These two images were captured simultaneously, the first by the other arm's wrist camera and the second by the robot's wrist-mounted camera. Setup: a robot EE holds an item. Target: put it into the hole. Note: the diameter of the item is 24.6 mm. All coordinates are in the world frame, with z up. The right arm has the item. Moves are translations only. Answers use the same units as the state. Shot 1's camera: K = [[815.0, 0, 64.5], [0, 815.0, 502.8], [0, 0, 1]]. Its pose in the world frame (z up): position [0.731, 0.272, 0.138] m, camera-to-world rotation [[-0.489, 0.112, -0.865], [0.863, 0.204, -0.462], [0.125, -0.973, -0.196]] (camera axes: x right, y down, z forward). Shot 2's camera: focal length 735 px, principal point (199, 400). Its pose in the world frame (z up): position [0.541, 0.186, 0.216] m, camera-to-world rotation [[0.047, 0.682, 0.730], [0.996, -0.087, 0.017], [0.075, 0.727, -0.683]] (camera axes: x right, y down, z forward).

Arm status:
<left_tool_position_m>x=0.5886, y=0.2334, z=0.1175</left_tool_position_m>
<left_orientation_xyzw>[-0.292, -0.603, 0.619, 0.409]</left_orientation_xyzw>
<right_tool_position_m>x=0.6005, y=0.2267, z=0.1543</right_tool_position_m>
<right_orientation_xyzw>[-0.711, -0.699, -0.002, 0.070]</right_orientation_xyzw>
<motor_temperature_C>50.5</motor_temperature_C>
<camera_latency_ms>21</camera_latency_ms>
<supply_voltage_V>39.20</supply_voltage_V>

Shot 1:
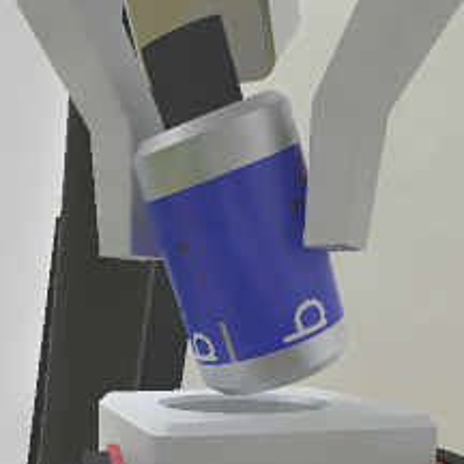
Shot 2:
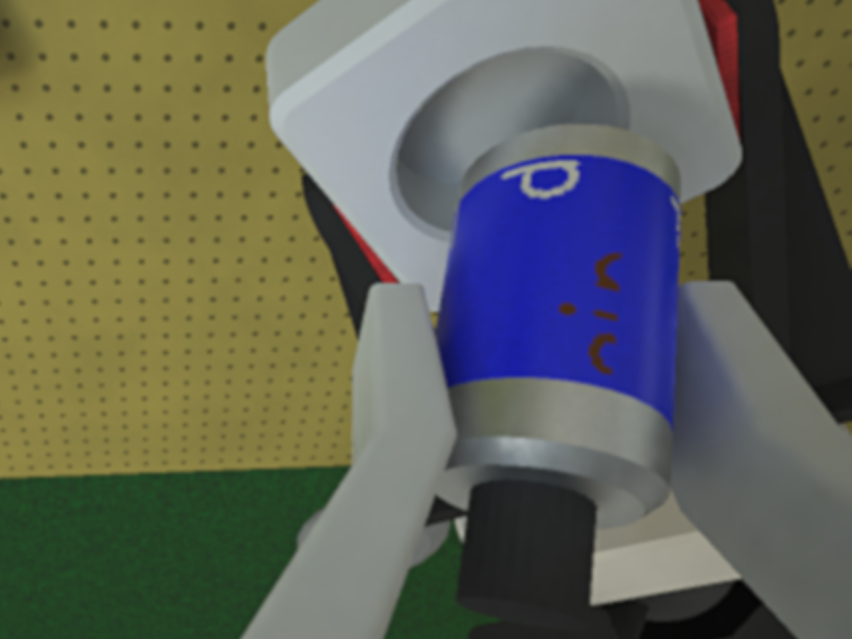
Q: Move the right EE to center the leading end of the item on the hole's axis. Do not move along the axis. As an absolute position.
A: x=0.6005, y=0.2208, z=0.1537
